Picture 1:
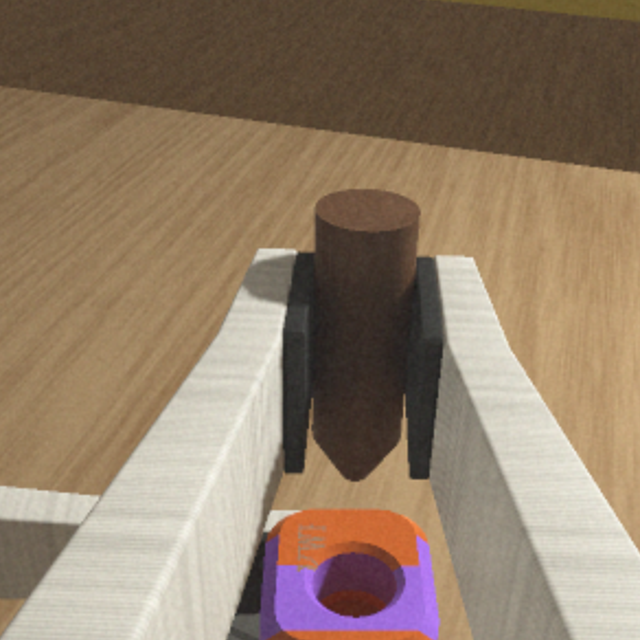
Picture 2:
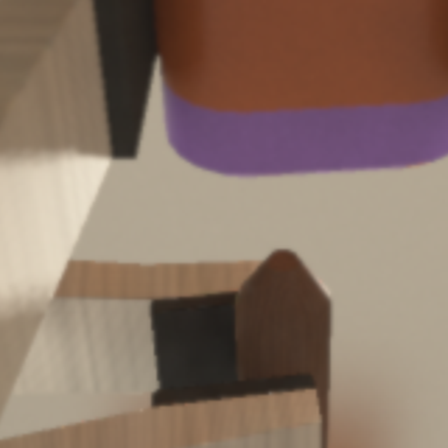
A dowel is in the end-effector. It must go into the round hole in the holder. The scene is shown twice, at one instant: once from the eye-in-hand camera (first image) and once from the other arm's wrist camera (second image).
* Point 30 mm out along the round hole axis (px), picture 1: [362, 434]
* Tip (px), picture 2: [282, 260]
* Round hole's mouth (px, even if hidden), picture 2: [299, 101]
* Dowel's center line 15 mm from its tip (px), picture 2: [283, 339]
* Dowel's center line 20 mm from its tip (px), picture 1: [360, 359]
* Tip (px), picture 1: [354, 472]
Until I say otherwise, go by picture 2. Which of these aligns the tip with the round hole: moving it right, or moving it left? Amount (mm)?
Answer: 2.2 mm right
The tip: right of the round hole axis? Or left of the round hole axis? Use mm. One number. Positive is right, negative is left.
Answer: -2.2
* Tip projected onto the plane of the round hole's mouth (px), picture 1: [348, 588]
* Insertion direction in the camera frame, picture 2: [0.00, -0.85, -0.53]
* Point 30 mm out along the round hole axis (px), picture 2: [300, 282]
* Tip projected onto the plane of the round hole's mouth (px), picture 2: [280, 107]
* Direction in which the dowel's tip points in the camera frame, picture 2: [0.01, -0.85, -0.53]
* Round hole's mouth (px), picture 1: [354, 578]
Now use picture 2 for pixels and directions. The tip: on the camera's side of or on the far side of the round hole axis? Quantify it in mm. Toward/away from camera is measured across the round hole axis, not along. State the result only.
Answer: 1.1 mm to the camera's side
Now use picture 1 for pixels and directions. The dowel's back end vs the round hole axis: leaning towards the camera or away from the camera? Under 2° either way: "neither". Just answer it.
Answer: neither
